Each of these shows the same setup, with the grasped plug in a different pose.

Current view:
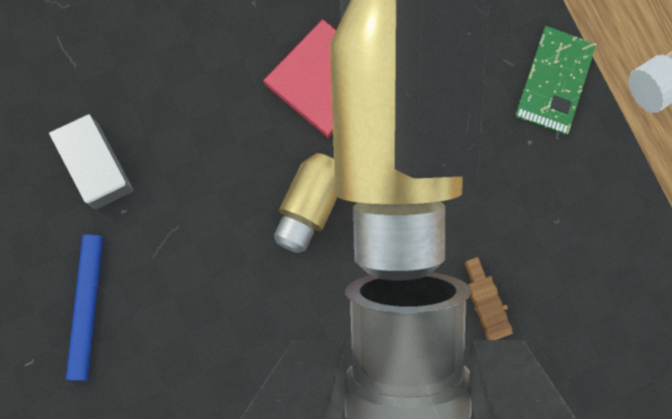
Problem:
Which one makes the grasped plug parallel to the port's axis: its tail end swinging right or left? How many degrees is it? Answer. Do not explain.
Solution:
Right, 0.6 degrees
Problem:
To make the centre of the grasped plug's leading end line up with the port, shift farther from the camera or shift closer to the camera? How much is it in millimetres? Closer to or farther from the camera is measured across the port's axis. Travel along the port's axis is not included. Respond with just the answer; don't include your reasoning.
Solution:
Closer, 5.4 mm
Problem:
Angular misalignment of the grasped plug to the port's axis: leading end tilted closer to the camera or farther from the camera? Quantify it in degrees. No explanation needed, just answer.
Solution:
Closer, 2.1 degrees
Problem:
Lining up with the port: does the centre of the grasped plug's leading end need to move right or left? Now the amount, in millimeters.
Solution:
Right, 1.4 mm

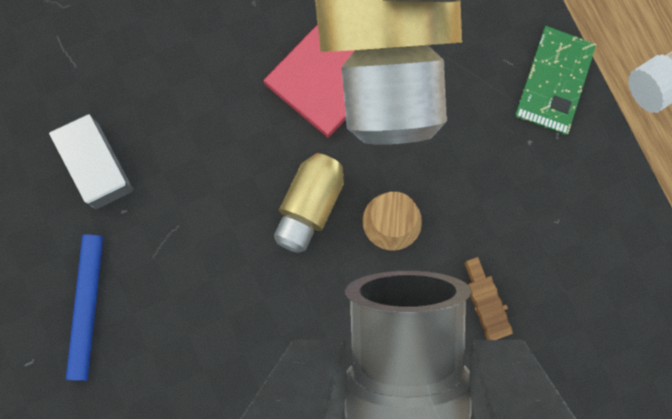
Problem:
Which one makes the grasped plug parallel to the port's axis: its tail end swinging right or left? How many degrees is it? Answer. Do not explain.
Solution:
Right, 3.8 degrees
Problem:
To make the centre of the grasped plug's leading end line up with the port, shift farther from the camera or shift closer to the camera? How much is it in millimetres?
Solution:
Closer, 0.4 mm
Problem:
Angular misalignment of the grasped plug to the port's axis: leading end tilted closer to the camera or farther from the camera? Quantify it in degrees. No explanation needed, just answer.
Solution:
Farther, 0.1 degrees
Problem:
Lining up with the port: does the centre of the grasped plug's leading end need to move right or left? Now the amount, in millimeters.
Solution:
Right, 1.6 mm

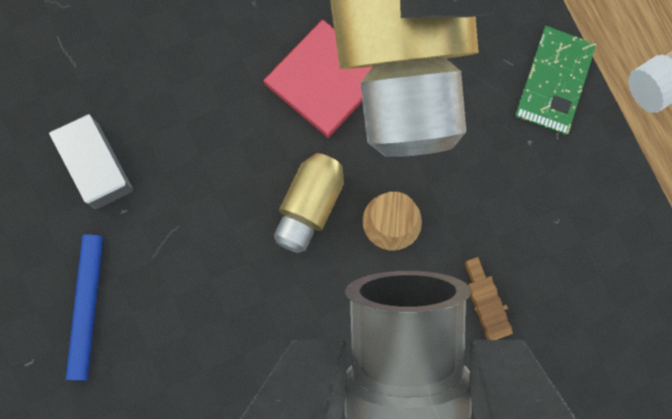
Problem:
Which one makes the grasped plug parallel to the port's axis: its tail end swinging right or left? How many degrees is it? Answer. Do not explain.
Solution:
Right, 6.4 degrees
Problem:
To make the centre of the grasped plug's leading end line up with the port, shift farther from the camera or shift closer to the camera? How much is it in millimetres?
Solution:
Closer, 0.6 mm
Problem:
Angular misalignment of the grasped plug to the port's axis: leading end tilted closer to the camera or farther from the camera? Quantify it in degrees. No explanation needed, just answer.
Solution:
Closer, 2.7 degrees
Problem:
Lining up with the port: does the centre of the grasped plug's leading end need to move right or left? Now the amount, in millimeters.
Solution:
Left, 1.7 mm

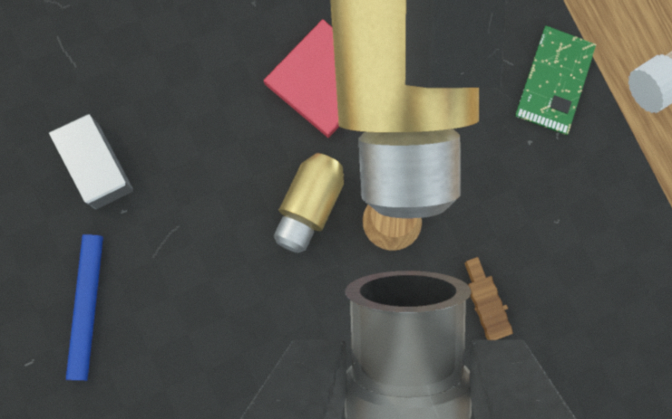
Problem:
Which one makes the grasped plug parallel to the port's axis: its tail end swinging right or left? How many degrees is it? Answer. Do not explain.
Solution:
Right, 1.9 degrees
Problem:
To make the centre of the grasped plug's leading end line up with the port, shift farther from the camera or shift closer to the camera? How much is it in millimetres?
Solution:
Farther, 1.6 mm
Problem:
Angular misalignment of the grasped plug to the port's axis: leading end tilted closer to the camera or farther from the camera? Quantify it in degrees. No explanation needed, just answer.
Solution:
Farther, 1.9 degrees
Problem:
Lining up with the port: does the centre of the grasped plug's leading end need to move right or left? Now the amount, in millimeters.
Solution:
Left, 0.5 mm

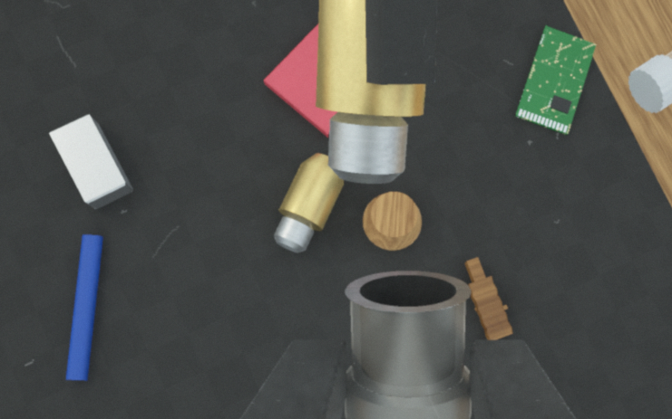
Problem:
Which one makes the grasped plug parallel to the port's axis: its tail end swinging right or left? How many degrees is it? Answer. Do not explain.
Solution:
Left, 4.3 degrees
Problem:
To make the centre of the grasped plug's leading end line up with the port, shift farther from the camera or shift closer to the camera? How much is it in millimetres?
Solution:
Closer, 32.6 mm
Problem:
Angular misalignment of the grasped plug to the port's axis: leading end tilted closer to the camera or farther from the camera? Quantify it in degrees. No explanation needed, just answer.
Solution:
0.0 degrees
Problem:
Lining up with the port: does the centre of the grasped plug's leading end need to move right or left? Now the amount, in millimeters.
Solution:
Right, 7.7 mm
